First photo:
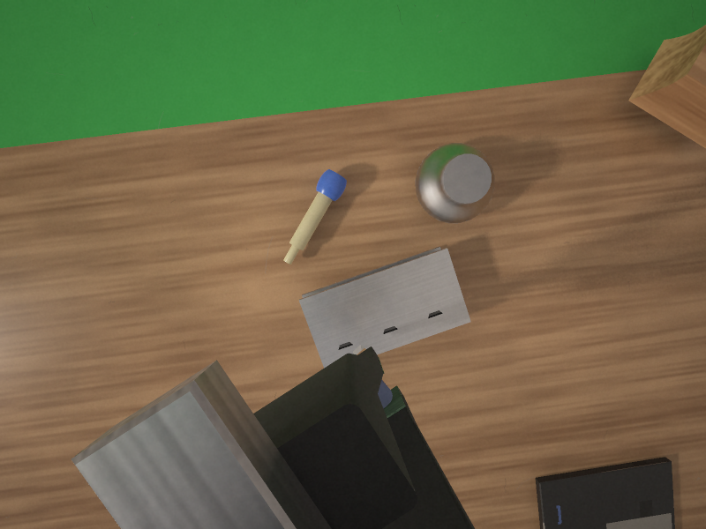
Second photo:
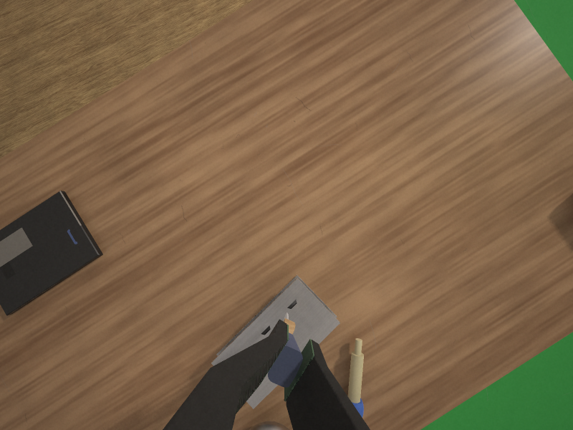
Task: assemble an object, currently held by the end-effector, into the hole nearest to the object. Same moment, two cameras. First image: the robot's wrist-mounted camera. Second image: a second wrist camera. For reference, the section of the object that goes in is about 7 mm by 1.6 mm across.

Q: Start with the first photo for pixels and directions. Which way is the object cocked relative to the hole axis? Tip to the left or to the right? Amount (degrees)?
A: Left, 0.3 degrees
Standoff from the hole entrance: 12.5 mm
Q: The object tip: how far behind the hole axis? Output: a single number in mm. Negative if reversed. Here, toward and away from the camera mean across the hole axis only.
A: -1.8
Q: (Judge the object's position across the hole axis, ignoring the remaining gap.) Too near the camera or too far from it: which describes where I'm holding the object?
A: Too near the camera.
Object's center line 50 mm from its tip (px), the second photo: (285, 356)
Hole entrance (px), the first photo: (345, 345)
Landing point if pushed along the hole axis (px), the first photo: (356, 341)
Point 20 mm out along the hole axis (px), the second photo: (292, 313)
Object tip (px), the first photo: (357, 349)
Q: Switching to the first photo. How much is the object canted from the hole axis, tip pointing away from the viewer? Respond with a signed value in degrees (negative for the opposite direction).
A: 3.3
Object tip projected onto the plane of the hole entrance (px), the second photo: (286, 311)
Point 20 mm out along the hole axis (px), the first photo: (345, 359)
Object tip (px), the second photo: (285, 317)
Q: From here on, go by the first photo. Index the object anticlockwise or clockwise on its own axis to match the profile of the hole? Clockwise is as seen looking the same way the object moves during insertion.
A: Clockwise
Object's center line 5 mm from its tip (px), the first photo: (358, 352)
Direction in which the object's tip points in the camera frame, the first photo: [-0.03, -0.04, 1.00]
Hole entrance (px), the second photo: (292, 304)
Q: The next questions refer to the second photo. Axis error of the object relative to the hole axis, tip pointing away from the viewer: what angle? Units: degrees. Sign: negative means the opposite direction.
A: -2.9
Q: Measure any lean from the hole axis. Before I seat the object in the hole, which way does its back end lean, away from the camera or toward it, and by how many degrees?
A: Away from the camera, by 2.9 degrees.
